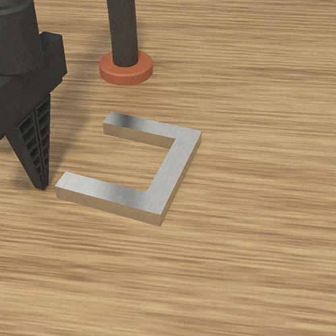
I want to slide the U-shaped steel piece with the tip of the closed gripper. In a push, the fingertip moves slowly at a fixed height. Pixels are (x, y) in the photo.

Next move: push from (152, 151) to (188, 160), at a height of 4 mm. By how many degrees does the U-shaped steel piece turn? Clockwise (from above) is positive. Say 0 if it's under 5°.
12
